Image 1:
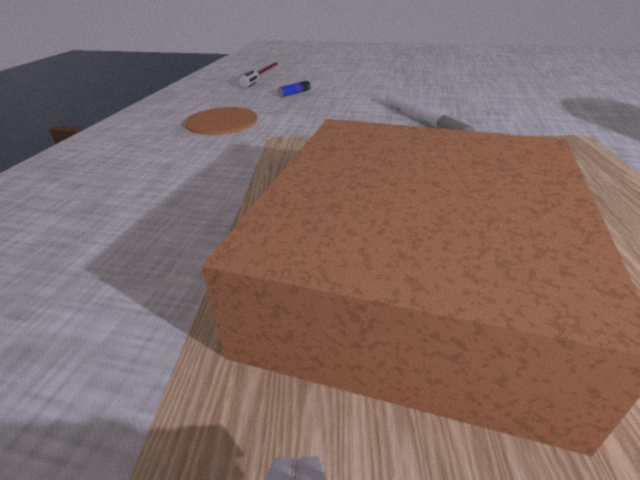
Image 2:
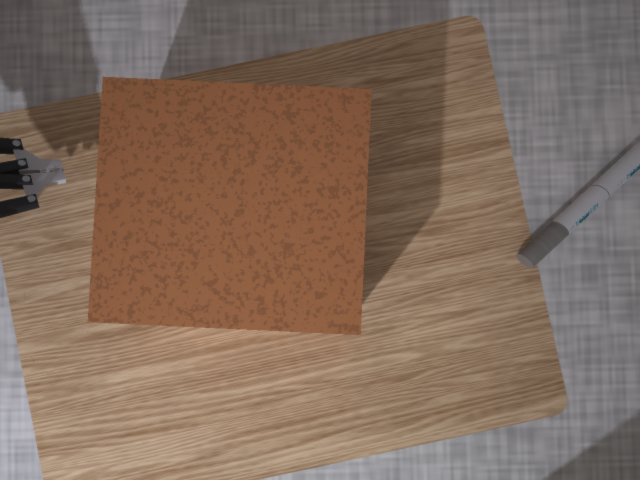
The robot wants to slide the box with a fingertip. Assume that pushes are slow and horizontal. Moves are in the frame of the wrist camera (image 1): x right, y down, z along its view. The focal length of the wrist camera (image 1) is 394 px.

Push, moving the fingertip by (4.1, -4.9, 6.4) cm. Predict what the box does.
It slides along with almost no turn.

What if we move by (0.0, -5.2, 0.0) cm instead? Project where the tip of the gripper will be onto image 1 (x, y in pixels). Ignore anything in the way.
(297, 318)

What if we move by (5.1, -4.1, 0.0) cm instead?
(446, 350)

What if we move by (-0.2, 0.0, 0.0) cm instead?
(290, 470)
